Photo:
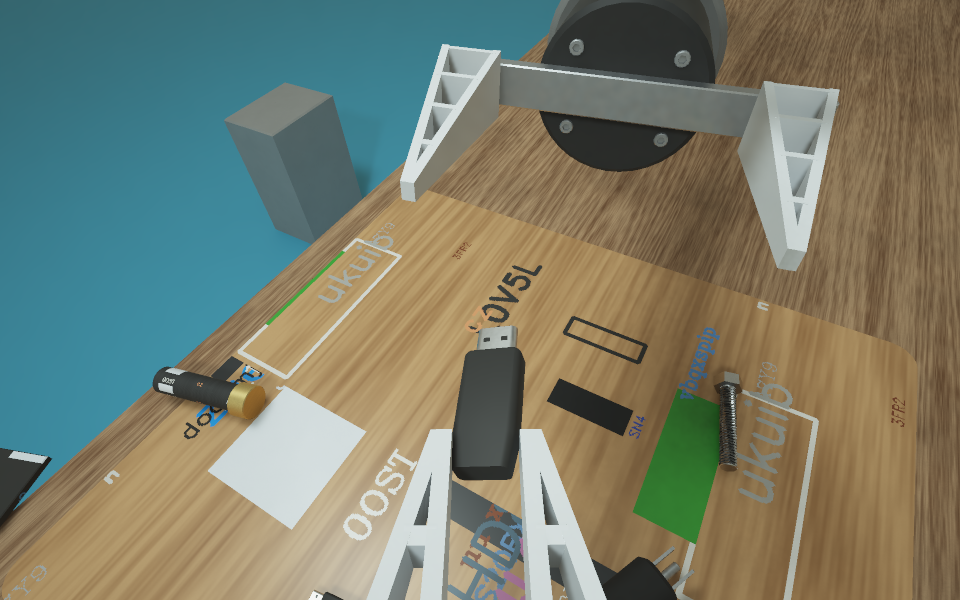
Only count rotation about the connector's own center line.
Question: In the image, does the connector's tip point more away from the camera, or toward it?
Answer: away

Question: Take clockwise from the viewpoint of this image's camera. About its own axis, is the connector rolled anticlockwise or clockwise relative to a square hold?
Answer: anticlockwise

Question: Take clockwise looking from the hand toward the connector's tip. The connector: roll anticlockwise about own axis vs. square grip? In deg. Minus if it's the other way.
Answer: 16

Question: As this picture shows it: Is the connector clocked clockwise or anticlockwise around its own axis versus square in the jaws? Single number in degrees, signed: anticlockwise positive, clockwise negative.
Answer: 16
